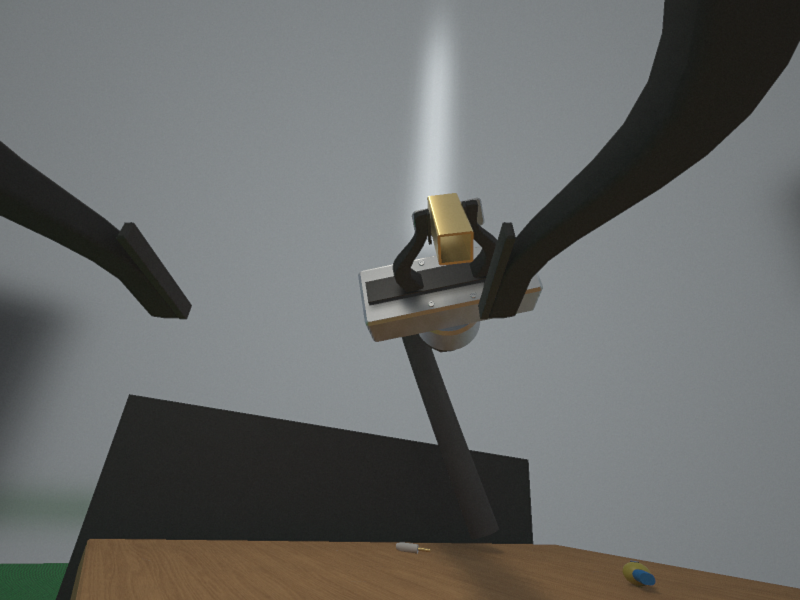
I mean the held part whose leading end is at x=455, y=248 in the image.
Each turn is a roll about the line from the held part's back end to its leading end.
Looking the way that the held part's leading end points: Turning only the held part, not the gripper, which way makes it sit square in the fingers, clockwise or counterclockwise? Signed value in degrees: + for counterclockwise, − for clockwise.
-4
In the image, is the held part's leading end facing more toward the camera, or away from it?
Toward
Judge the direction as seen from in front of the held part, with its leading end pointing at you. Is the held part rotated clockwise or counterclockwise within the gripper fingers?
Clockwise
